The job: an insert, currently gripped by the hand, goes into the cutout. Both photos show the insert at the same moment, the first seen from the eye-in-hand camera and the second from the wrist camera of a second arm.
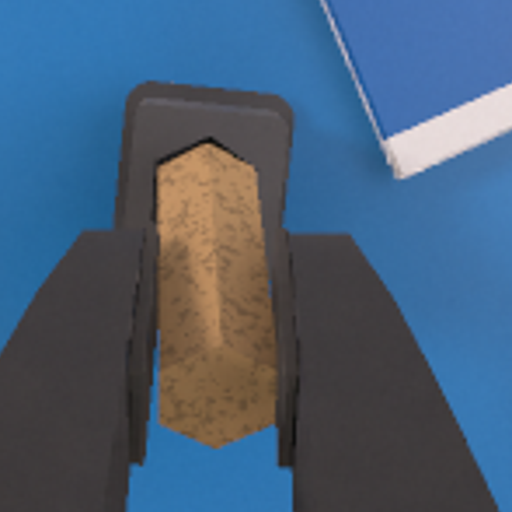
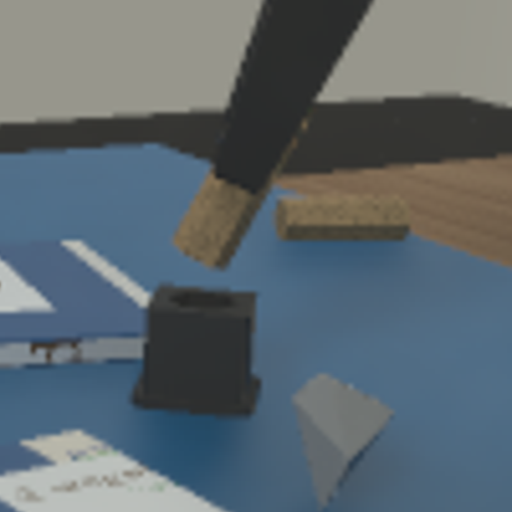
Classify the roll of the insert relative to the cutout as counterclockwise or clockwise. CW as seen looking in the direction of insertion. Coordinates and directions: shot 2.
Counterclockwise
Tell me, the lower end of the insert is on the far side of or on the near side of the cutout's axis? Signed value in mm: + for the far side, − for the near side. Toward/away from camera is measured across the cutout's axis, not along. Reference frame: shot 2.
0
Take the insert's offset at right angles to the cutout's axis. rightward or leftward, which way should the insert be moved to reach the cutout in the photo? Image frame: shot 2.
rightward
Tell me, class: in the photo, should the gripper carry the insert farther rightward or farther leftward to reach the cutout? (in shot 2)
It should carry it farther rightward.
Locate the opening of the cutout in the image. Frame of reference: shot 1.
(204, 195)
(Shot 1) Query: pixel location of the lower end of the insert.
(206, 191)
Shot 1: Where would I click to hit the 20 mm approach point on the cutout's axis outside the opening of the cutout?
(206, 218)
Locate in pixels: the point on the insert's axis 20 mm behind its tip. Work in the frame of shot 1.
(212, 301)
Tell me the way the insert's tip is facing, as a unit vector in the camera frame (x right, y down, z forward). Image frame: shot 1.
[0.01, -0.42, 0.91]
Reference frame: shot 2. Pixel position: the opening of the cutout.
(203, 300)
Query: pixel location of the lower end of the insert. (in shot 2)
(198, 255)
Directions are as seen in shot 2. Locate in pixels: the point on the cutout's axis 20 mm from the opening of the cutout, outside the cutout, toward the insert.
(209, 196)
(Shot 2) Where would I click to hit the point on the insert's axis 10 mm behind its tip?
(223, 209)
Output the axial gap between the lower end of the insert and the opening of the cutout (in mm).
9
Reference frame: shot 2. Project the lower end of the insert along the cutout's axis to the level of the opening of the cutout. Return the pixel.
(195, 299)
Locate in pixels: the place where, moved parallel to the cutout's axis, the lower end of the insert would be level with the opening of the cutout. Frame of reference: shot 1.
(205, 182)
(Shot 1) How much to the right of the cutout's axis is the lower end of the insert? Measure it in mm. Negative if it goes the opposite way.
0
